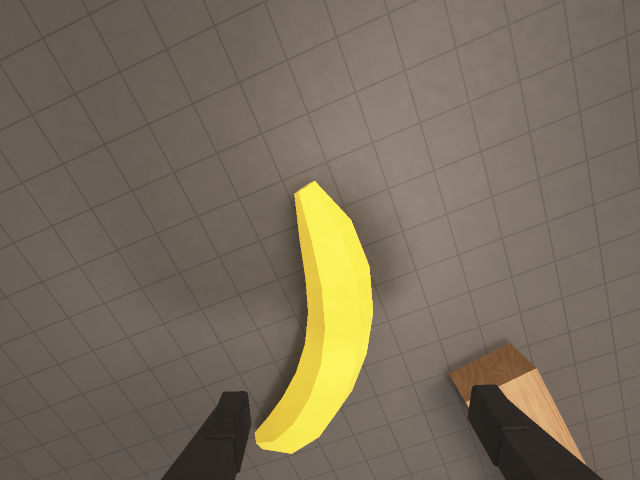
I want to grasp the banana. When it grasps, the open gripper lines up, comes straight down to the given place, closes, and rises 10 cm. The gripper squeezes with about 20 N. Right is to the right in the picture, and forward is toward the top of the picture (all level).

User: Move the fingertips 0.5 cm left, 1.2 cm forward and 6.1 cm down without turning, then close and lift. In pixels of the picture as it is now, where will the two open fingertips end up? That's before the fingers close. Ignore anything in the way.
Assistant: [263, 292] and [403, 288]

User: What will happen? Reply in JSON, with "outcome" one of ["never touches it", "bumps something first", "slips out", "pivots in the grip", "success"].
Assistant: {"outcome": "success"}
